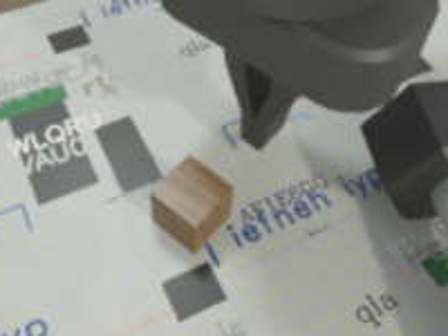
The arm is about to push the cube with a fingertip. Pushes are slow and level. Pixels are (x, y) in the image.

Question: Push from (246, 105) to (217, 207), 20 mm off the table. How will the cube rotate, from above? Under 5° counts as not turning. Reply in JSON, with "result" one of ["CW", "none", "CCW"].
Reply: {"result": "CW"}
